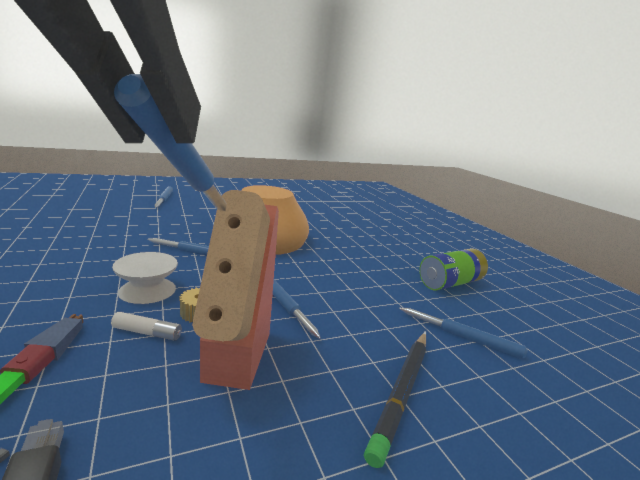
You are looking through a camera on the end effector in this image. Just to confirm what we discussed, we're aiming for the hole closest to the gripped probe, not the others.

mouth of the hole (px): (233, 222)
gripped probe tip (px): (225, 210)
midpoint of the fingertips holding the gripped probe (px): (164, 124)
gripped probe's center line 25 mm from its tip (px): (210, 191)
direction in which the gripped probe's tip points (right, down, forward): [0.00, 0.25, 0.97]
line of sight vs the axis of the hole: 21°
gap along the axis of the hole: 8 mm
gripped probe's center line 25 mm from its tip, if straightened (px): (210, 191)
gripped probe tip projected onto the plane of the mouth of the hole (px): (229, 215)

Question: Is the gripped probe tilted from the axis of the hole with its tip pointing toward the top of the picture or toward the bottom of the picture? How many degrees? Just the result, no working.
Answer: 0°

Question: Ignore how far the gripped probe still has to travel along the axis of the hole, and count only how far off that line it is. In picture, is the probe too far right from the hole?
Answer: No

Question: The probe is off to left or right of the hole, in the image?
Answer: Left

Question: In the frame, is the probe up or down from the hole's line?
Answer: It's up from the line in the frame.
